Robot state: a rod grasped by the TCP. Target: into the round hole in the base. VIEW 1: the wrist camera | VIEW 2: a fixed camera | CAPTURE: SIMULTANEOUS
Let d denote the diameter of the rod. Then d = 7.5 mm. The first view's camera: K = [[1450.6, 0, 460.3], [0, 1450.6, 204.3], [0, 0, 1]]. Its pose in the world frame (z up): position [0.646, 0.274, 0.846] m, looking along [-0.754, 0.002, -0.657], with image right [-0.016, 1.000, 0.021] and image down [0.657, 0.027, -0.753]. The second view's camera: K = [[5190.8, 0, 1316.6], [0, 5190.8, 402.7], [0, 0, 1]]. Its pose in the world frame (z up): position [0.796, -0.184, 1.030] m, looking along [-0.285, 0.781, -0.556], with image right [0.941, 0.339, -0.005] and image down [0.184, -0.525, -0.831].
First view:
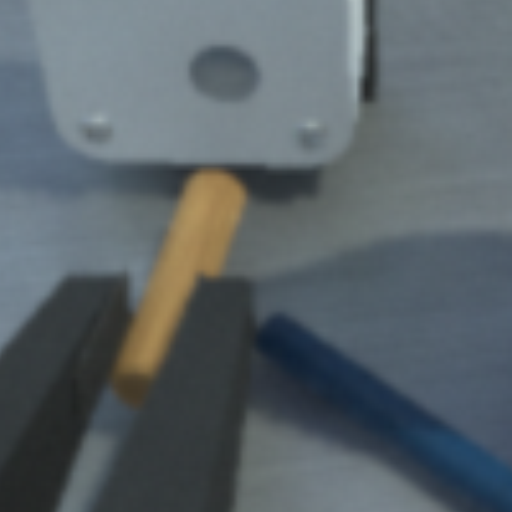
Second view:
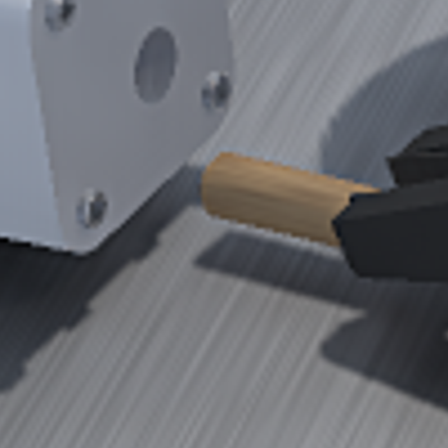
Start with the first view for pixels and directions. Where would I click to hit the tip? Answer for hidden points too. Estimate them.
[216, 191]
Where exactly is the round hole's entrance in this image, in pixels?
[224, 75]
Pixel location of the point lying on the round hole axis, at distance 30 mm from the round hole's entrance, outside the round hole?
[186, 239]
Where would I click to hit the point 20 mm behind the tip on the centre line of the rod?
[175, 301]
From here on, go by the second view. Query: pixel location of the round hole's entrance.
[155, 66]
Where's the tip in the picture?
[216, 183]
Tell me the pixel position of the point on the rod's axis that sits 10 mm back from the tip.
[290, 201]
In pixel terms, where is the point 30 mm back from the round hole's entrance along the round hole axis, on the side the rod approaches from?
[394, 111]
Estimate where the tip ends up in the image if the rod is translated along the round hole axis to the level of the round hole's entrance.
[165, 173]
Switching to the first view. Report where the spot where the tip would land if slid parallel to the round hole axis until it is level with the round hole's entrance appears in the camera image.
[224, 158]
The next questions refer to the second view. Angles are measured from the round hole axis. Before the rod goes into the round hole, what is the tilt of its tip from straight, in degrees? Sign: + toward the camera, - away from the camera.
-5°
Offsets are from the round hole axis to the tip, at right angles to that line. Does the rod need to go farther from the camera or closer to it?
Closer to the camera, by 6.6 mm.
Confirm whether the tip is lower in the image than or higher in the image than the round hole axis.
Lower
